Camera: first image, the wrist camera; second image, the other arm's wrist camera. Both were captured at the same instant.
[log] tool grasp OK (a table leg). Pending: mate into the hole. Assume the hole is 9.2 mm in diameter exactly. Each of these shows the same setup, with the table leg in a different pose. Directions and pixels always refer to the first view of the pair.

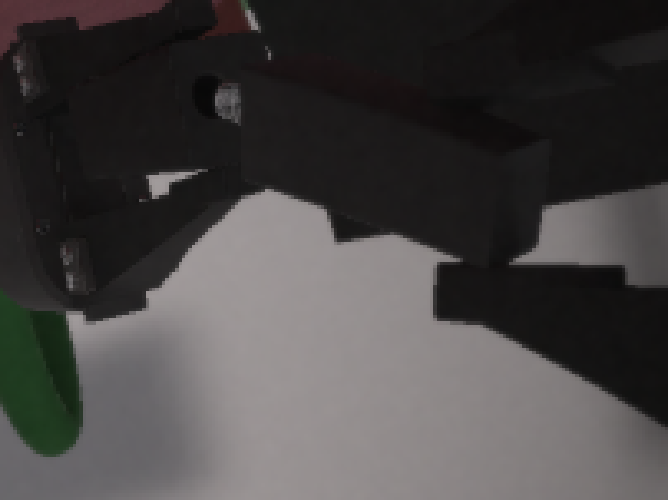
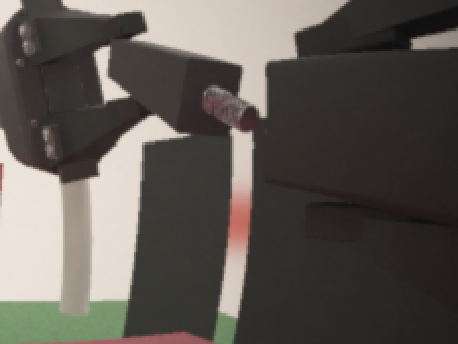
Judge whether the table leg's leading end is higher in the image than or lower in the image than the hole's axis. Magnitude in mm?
1.9 mm lower
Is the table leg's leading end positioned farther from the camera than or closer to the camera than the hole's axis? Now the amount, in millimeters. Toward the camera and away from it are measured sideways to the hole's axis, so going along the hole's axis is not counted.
3.3 mm closer
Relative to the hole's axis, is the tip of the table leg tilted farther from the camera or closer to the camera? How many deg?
2 degrees closer
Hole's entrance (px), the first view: (212, 94)
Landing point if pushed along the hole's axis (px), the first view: (202, 105)

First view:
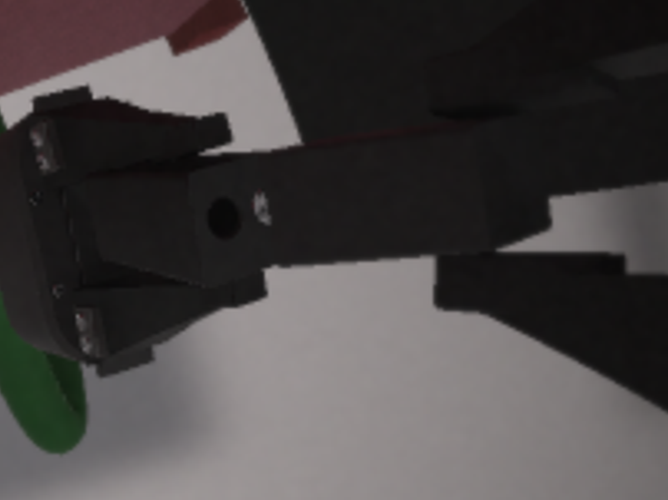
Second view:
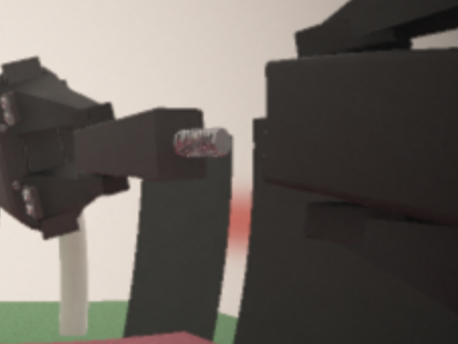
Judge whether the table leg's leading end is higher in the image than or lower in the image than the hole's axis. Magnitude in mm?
3.3 mm higher
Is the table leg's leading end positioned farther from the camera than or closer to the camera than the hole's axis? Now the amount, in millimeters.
3.3 mm closer
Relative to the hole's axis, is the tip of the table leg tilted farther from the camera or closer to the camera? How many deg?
6 degrees farther
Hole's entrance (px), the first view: (225, 216)
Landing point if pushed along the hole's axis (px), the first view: (215, 202)

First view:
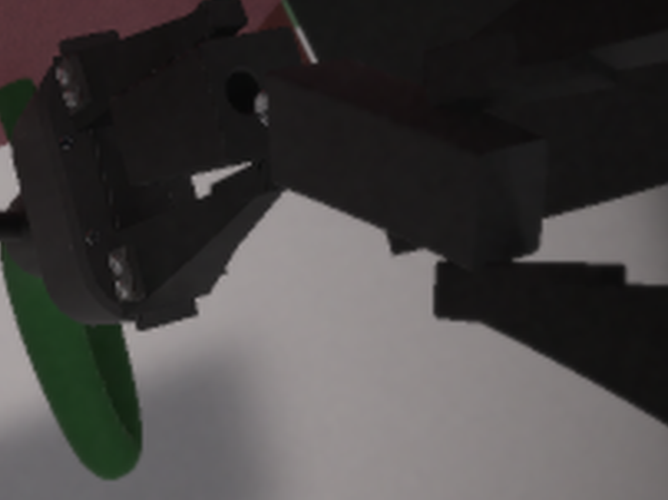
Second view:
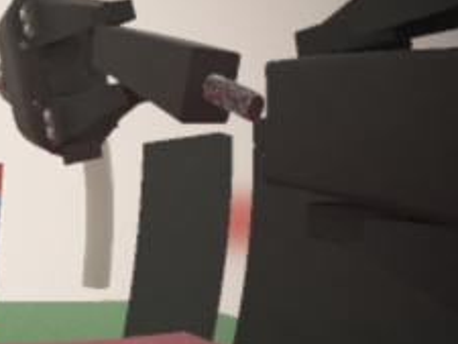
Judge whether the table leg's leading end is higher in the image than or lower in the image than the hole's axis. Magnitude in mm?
4.8 mm lower
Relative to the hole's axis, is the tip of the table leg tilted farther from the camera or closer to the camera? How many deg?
7 degrees farther
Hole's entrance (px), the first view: (245, 90)
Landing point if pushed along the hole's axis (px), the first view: (247, 113)

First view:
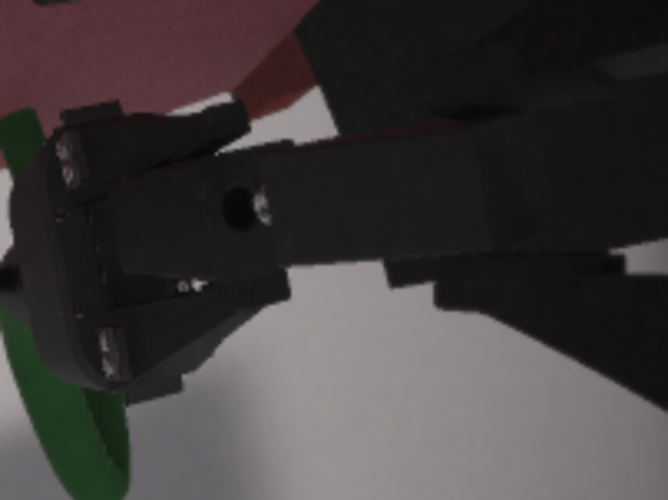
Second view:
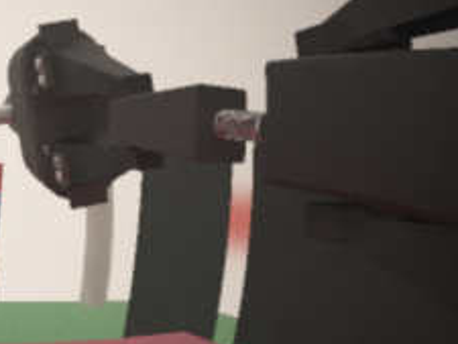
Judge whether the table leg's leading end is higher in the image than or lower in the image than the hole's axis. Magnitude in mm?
0.3 mm lower
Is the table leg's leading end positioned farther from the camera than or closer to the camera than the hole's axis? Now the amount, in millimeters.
1.8 mm farther
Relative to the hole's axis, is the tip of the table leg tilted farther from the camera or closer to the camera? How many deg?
0 degrees
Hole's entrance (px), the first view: (241, 206)
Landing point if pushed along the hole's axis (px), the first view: (248, 207)

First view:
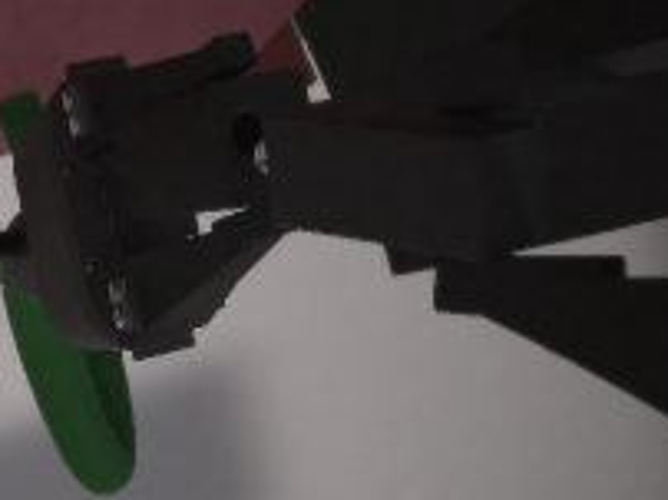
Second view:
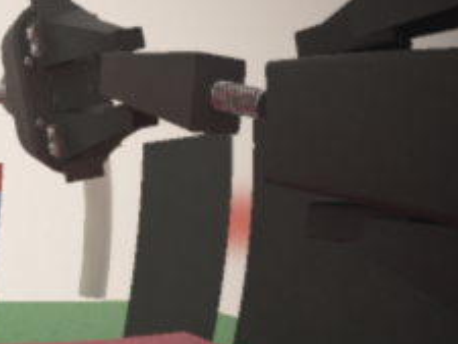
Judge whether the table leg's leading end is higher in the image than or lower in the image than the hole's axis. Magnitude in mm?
5.6 mm lower
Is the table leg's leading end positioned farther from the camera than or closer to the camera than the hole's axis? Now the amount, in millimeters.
1.4 mm closer
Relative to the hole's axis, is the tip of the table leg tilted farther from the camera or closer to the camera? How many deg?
2 degrees farther
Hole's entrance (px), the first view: (251, 132)
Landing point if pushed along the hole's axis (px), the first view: (253, 159)

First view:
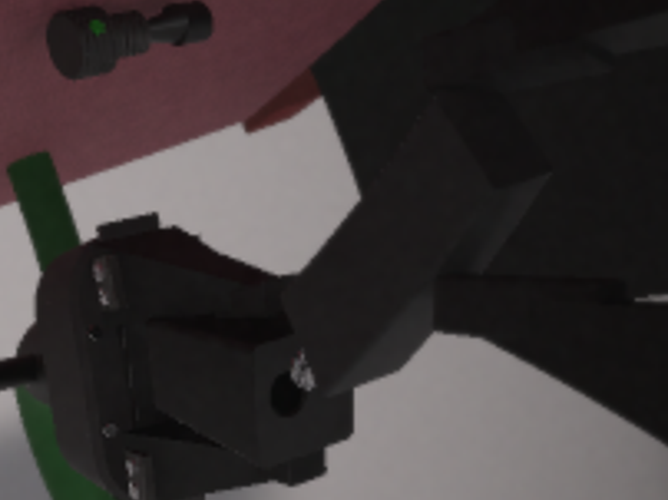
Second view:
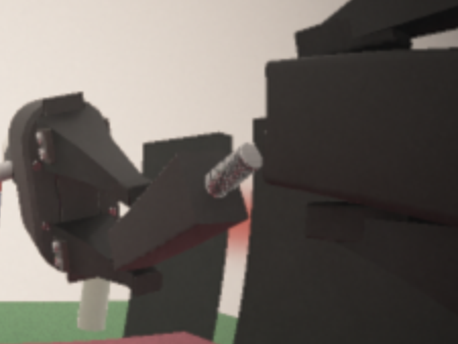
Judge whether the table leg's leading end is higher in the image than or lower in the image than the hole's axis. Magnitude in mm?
5.2 mm higher
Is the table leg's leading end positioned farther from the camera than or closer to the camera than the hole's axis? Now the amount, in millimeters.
4.7 mm closer
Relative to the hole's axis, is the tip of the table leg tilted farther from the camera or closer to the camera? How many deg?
16 degrees farther
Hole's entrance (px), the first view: (289, 392)
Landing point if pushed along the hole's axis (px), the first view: (280, 364)
